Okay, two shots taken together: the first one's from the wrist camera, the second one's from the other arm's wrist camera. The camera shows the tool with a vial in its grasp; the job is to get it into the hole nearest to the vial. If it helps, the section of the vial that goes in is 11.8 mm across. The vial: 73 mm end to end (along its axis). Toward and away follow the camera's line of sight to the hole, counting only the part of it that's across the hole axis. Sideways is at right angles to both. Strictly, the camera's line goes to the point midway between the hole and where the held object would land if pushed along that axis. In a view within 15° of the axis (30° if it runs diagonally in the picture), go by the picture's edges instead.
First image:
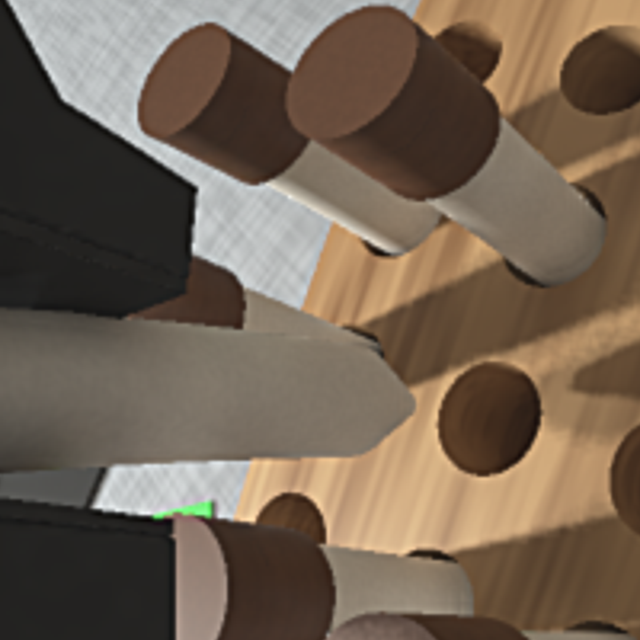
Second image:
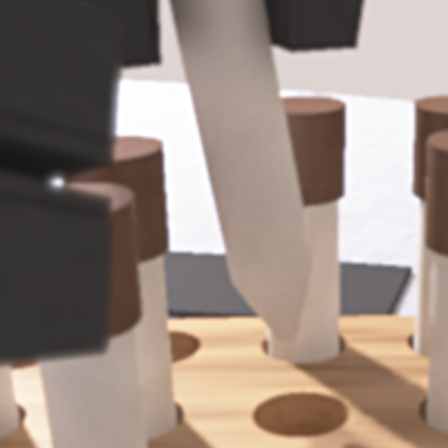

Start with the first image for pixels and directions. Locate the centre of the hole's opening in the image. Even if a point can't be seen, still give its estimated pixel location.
[487, 417]
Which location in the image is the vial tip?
[405, 404]
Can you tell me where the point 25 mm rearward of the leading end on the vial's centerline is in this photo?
[254, 395]
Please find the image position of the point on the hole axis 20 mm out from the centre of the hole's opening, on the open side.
[392, 377]
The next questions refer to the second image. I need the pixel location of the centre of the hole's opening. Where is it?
[301, 413]
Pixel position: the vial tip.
[287, 337]
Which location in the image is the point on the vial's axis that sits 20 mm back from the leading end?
[259, 210]
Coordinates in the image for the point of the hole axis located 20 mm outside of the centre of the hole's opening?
[297, 285]
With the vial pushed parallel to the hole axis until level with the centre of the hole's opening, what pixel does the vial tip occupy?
[289, 399]
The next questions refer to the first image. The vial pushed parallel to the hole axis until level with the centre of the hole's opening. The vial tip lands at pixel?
[452, 422]
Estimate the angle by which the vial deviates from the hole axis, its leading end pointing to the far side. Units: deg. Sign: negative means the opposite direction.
5
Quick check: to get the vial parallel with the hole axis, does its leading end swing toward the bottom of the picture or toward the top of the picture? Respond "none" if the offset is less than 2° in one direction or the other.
down
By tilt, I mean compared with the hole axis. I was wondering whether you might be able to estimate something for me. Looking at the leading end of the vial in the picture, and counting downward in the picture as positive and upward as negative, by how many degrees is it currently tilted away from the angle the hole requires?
-9°
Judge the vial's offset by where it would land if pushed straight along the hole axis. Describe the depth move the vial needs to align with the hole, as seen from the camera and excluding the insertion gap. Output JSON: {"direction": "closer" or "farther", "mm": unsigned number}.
{"direction": "closer", "mm": 4}
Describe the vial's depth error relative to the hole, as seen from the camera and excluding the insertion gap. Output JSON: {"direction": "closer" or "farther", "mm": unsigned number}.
{"direction": "farther", "mm": 4}
